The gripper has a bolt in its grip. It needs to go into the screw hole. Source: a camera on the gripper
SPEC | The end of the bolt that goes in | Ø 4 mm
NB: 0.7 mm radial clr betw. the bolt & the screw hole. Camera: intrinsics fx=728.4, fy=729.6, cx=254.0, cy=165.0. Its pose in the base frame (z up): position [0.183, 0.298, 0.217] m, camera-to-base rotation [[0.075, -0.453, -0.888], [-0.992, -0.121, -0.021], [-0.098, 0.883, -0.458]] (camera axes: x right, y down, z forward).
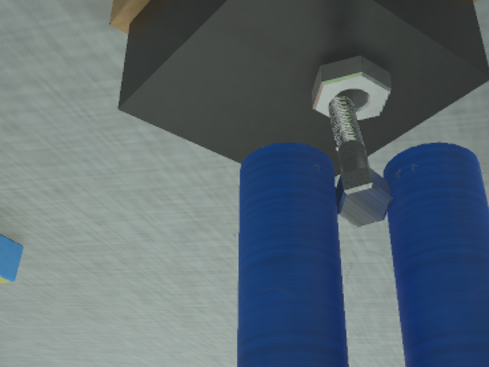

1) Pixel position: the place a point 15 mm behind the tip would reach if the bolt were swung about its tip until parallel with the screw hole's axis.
(347, 189)
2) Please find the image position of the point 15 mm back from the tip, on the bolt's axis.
(353, 161)
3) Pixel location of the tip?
(340, 106)
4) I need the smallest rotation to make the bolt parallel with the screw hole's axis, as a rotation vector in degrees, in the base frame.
[0, -21, -2]
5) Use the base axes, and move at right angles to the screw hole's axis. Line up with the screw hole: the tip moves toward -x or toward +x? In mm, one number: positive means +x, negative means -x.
-2.6
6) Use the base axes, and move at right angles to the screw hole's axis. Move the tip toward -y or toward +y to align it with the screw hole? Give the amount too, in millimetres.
2.5 mm -y
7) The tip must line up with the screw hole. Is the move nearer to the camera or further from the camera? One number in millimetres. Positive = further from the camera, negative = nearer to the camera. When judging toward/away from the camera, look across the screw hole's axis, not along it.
3.1
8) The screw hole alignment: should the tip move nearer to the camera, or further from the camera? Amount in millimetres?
3.1 mm further
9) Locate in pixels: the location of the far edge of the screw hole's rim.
(352, 111)
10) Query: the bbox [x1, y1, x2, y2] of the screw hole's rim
[335, 89, 368, 111]
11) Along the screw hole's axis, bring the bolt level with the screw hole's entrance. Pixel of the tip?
(339, 89)
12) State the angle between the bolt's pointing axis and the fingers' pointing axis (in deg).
21
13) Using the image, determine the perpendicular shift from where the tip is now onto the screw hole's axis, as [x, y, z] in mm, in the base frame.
[-2.6, -2.5, 0.1]
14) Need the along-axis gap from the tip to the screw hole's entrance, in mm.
3.4
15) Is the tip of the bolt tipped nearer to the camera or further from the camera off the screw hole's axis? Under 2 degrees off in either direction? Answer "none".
further
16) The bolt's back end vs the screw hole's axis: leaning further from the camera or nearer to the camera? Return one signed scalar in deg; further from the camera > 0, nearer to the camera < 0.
-21
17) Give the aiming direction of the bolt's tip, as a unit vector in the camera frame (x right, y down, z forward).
[-0.02, -0.56, 0.83]
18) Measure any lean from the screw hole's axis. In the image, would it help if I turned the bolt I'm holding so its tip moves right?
Yes
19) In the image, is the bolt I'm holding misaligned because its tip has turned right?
No
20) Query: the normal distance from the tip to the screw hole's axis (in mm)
3.6
